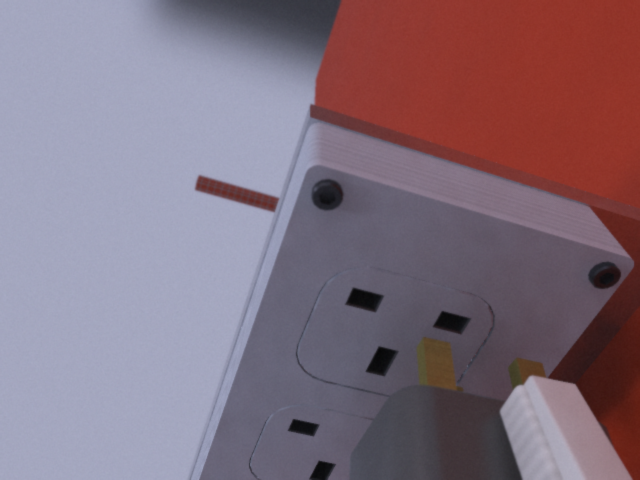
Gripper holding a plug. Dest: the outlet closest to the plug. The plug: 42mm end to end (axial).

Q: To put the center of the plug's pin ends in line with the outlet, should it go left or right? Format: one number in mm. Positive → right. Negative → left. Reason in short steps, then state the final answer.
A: Leading end at [461, 376], outlet at [393, 340]
Gap along the axis ≈ 7.5 mm
Pushed straight in, it lands at [454, 353]
Its miss has a component of 57.1 px right
Scale that way ≈ 4.15 px/mm
Offset = 57.1 / 4.15 = 13.8 mm
Final answer: -13.8
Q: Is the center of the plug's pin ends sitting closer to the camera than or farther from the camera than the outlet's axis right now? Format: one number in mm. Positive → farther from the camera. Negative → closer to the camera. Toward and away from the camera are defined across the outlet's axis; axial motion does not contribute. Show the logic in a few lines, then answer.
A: Leading end at [461, 376], outlet at [393, 340]
Gap along the axis ≈ 7.5 mm
Pushed straight in, it lands at [454, 353]
Its miss has a component of 24.3 px farther from the camera
Scale that way ≈ 2.99 px/mm
Offset = 24.3 / 2.99 = 8.1 mm
Final answer: 8.1
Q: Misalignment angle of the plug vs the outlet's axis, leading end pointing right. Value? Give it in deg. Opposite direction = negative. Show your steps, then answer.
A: Leading end at [461, 376]
20 mm back along its center line: [473, 458]
If it were straight, that would be at [482, 449]
The difference has a component of 10.2 px left
At about 4.94 px/mm, that's 10.2 / 4.94 = 2.1 mm
Its tail end leans asin(2.1 / 20) = 6° that way, so its leading end points right
Final answer: 6
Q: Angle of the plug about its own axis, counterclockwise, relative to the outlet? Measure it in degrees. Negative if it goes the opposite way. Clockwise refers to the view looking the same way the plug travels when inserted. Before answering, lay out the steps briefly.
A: Across its leading end, its midline runs from [404, 364] to [516, 388]
Matched to the outlet, that would run from [405, 362] to [515, 389]
So it's rolled about 3° counterclockwise
Final answer: 3
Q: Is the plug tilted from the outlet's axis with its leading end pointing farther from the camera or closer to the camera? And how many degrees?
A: 8 deg closer
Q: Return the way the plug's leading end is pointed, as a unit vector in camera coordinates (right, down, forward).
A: [0.06, -0.68, 0.73]
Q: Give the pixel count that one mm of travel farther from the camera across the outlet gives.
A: 3.1
